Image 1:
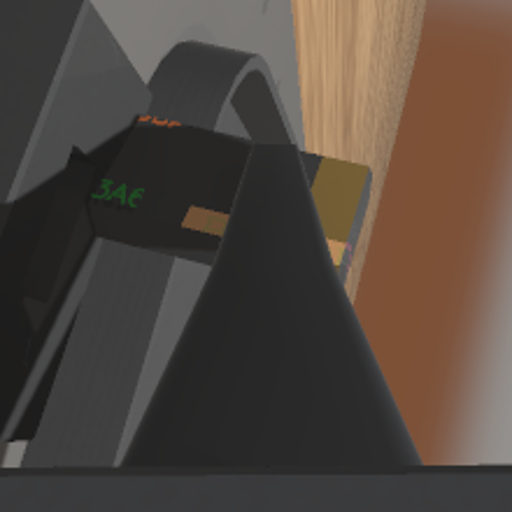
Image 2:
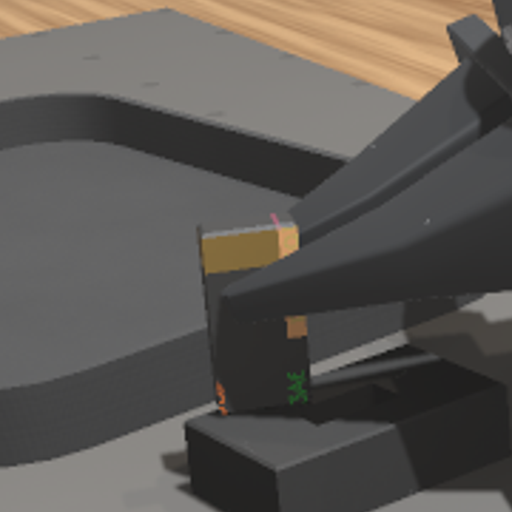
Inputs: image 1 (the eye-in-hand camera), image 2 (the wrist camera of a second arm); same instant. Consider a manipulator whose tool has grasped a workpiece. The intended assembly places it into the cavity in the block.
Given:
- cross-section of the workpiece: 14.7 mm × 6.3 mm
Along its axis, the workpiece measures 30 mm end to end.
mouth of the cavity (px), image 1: [60, 225]
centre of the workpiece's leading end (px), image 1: [115, 173]
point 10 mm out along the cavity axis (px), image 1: [148, 247]
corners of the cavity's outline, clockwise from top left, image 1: [73, 143], [96, 165], [47, 304], [18, 293]
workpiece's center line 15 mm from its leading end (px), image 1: [233, 201]
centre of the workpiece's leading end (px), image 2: [264, 403]
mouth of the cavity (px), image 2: [345, 404]
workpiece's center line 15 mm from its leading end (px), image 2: [255, 314]
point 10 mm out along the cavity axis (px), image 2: [340, 344]
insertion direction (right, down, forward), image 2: [0.07, 0.94, 0.34]
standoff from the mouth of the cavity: 0.2 mm
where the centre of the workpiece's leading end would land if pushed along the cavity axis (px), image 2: [264, 404]
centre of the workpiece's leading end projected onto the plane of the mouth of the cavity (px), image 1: [114, 172]
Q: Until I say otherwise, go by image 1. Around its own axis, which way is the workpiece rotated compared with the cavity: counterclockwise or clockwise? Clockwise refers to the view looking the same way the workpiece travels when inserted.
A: clockwise
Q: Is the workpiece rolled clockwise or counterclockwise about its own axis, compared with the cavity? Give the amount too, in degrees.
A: 25° clockwise
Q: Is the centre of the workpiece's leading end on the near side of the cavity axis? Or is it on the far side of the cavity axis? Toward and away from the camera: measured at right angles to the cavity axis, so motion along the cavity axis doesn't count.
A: far side
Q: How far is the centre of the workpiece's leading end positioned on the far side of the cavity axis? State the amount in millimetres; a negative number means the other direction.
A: 10.9
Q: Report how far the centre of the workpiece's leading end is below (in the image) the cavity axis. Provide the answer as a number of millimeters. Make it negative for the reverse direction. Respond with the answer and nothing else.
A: -7.2
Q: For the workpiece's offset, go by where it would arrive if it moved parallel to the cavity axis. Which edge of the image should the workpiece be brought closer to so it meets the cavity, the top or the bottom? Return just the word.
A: bottom
